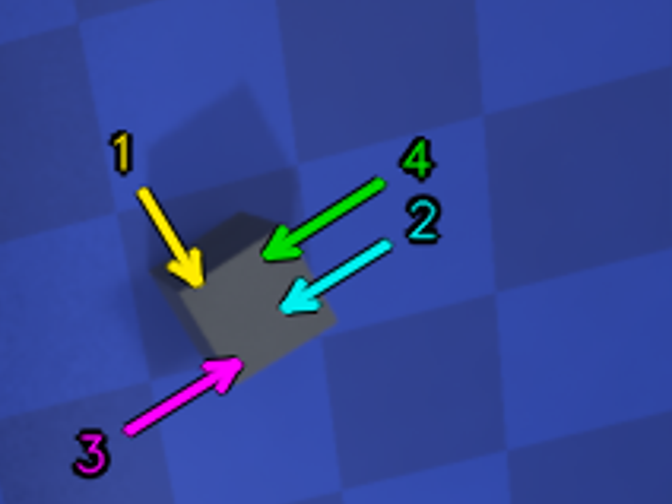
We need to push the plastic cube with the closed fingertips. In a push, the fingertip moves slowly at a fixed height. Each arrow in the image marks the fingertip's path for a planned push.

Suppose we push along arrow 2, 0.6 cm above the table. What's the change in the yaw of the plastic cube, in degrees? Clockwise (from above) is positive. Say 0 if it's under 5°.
36
